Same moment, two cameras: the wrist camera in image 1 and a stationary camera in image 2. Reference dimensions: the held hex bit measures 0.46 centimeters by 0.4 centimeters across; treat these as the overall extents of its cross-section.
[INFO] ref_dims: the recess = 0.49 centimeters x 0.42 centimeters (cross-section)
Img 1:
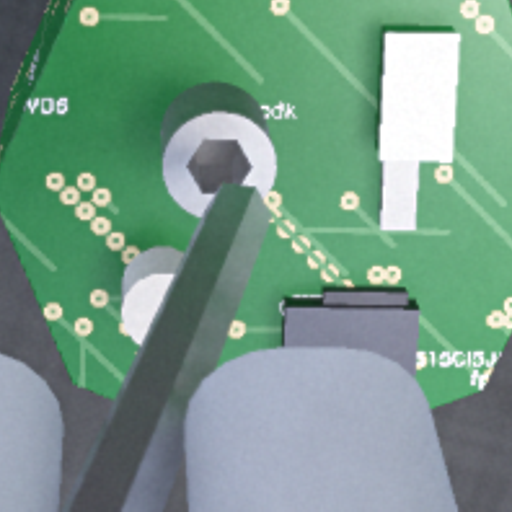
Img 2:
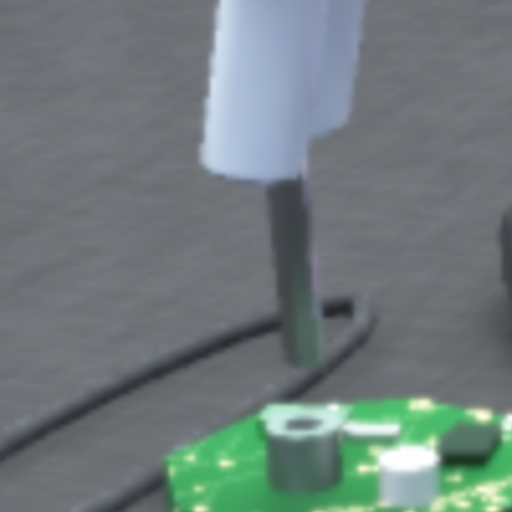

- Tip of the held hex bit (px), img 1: (239, 210)
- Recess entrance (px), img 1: (219, 166)
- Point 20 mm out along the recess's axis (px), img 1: (239, 300)
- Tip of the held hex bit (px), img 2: (304, 359)
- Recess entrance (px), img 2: (302, 424)
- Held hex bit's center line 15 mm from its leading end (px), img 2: (293, 236)
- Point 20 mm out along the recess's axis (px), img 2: (296, 242)
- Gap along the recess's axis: 6.9 mm
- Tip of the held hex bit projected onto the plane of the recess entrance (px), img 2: (307, 421)
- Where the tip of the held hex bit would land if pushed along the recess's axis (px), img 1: (232, 169)
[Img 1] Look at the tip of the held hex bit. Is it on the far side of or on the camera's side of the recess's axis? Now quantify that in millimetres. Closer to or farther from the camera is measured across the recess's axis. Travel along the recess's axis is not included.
0.4 mm to the far side
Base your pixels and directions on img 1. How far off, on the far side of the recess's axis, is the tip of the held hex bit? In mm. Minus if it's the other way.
0.4
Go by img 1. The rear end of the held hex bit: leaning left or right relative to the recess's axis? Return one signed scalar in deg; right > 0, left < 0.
-14
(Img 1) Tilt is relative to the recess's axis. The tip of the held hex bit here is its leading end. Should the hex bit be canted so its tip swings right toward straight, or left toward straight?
Left
